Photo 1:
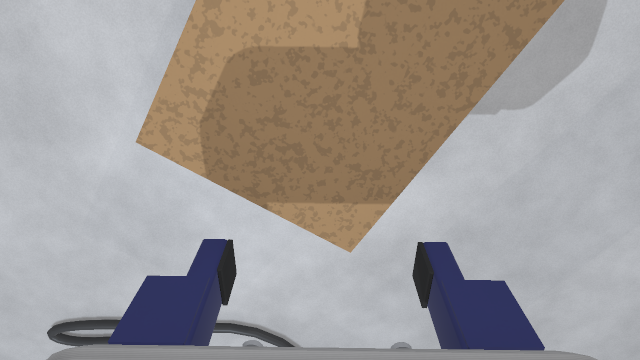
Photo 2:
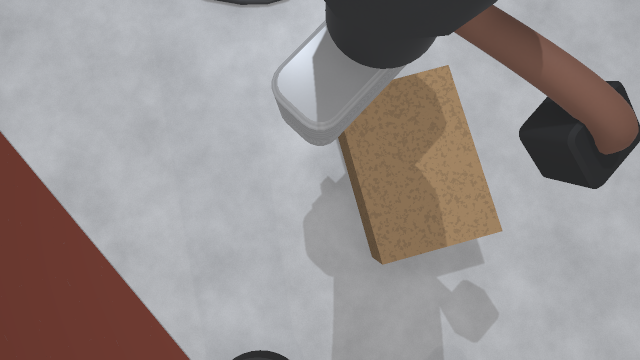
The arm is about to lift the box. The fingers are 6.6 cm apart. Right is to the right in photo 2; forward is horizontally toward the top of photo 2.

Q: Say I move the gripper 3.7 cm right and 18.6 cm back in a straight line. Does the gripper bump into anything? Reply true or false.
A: false
